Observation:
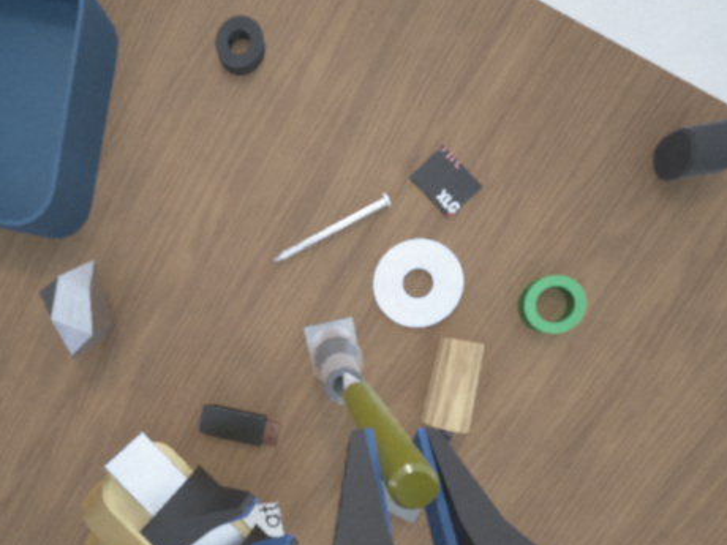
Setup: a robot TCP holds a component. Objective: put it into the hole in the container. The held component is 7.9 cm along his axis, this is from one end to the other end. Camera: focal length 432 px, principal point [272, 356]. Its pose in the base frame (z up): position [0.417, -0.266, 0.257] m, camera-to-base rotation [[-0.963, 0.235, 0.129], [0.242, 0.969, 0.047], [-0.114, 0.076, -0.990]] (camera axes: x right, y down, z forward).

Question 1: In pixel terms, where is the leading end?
[345, 375]
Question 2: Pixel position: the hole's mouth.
[344, 386]
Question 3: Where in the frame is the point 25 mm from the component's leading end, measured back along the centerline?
[359, 397]
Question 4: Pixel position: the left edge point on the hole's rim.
[332, 385]
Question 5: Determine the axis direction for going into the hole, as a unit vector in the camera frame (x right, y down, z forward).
[0.09, -0.18, 0.98]
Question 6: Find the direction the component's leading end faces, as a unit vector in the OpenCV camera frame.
[0.00, -0.23, 0.97]
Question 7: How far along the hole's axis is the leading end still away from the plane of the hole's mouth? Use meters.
Hard to tell when looking along the axis: probably 0.000 to 0.005 m. A look from the side would help.
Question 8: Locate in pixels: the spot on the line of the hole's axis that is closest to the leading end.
[345, 387]
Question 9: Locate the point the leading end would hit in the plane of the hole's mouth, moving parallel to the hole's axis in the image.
[345, 374]
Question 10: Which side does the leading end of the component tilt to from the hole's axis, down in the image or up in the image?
Up
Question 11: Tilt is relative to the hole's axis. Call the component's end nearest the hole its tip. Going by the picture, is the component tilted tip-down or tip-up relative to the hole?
tip-up
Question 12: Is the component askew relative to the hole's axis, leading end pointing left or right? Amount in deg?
5° left
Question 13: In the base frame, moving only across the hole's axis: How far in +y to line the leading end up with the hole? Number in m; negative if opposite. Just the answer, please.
0.004
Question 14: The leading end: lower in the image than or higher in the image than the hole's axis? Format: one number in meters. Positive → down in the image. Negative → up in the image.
-0.005
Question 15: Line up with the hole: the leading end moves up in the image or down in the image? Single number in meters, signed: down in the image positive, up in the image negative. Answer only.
0.005
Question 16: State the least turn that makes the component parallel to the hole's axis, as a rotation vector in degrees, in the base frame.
[4, 4, 0]
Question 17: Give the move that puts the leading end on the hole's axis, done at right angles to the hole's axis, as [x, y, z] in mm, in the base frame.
[1.2, 4.4, -0.5]
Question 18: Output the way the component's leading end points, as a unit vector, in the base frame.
[0.07, -0.18, -0.98]
